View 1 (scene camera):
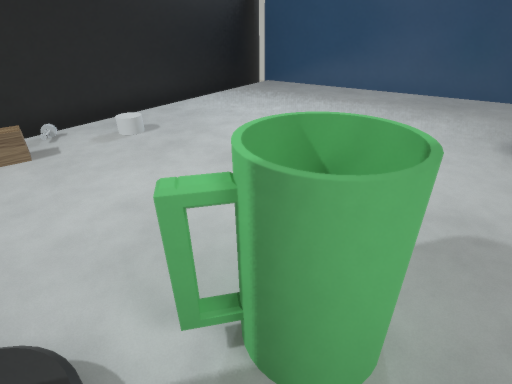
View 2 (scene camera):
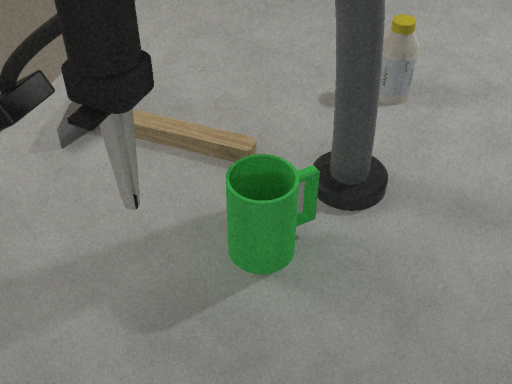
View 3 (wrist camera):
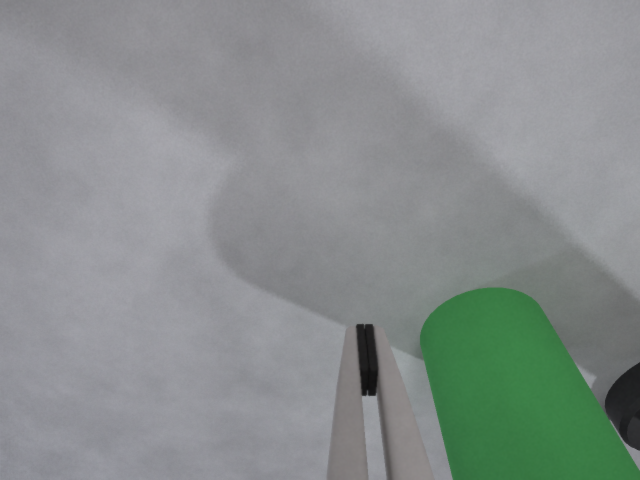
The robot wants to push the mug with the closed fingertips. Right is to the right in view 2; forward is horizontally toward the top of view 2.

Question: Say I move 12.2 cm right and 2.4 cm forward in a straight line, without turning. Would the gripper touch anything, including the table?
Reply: Yes.
